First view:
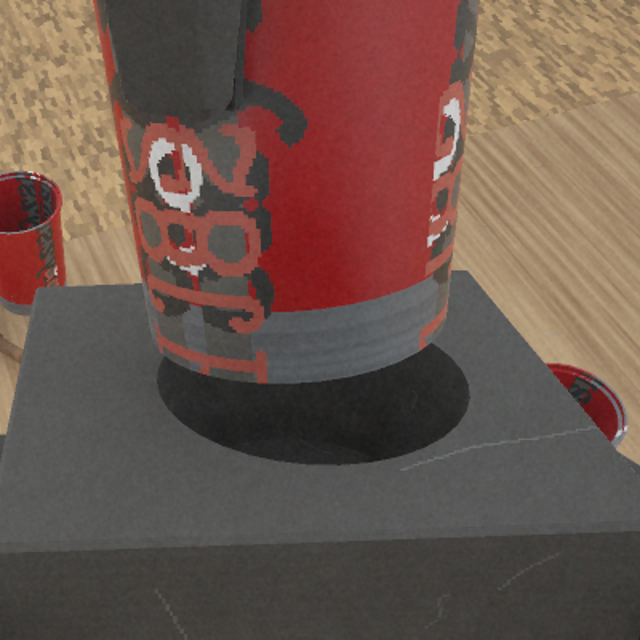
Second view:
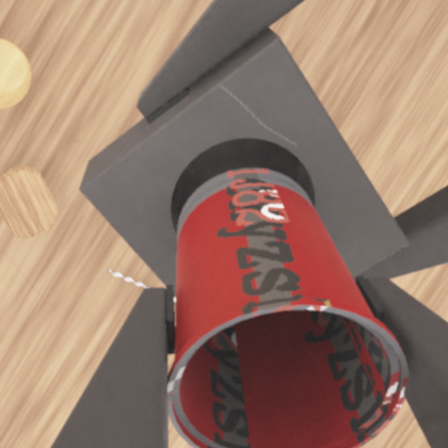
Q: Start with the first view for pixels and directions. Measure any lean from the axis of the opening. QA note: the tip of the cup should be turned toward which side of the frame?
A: Left

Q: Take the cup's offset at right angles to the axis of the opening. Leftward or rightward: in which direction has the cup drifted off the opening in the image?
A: Leftward

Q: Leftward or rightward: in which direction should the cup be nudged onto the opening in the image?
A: Rightward

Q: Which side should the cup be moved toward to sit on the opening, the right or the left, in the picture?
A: right

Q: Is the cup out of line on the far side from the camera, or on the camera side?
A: On the far side from the camera, 1.1 mm.

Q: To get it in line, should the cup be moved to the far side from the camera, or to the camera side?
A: To the camera side, 1.1 mm.

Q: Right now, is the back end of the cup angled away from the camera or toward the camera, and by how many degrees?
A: Away from the camera, 1.9 degrees
